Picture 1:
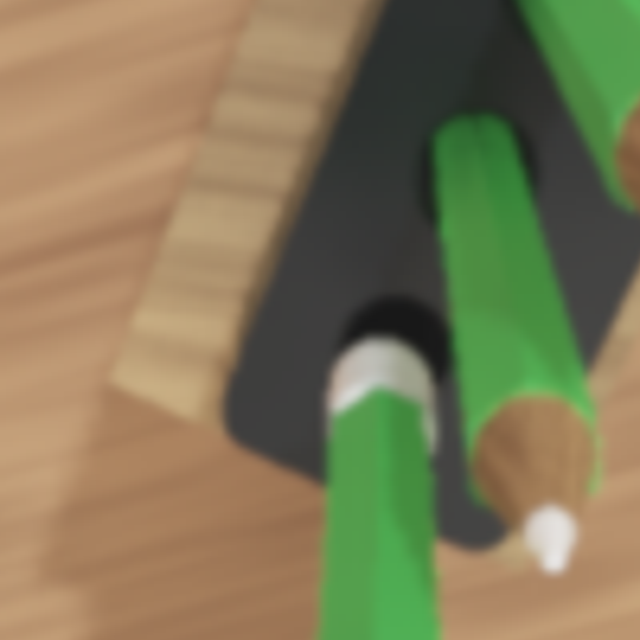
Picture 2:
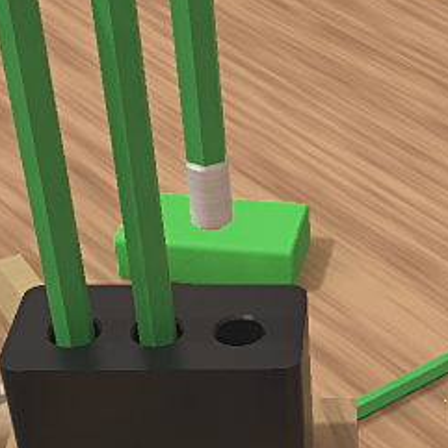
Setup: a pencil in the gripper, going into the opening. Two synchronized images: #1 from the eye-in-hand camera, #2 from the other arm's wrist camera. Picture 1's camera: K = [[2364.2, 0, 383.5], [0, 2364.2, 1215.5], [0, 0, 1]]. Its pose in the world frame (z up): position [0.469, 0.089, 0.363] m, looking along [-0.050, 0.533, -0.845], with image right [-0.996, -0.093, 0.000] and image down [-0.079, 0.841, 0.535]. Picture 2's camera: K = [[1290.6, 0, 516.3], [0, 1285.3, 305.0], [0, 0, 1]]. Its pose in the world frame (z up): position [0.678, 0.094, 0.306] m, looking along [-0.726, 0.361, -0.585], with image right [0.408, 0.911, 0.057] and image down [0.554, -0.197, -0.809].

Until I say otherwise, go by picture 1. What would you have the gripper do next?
Shift the pencil 1.3 mm to the right and 3.8 mm toward the bottom of the picture. Then push it straight in.
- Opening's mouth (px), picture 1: (395,358)
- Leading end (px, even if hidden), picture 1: (381,390)
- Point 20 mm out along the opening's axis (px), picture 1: (396,413)
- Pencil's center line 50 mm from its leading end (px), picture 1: (381,587)
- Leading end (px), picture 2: (213,222)
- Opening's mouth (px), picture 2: (239,329)
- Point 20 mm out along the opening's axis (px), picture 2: (232,249)
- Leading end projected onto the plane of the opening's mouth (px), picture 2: (224,338)
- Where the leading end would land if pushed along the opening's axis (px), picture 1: (381,314)
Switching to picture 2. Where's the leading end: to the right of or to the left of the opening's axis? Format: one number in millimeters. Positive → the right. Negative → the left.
-3.3
